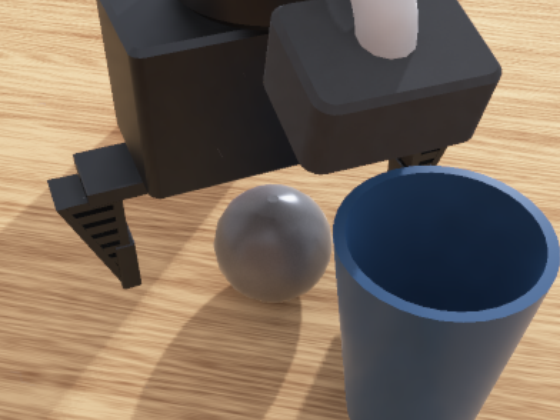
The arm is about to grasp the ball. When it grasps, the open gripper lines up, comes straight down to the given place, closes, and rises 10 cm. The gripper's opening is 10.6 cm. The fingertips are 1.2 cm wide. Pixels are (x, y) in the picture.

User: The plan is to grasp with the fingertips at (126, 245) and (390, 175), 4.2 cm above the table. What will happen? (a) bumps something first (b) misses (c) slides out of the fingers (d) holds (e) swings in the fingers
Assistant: c
